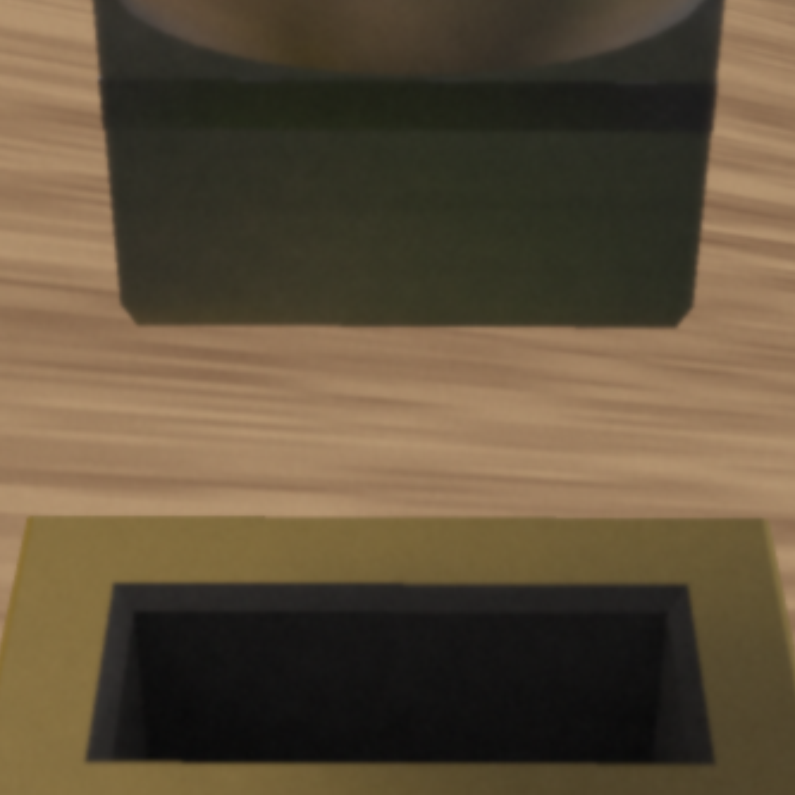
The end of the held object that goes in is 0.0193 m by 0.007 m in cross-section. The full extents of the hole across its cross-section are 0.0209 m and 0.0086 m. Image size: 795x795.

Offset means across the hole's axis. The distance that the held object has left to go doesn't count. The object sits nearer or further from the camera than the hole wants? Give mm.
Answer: Further, 5.3 mm.
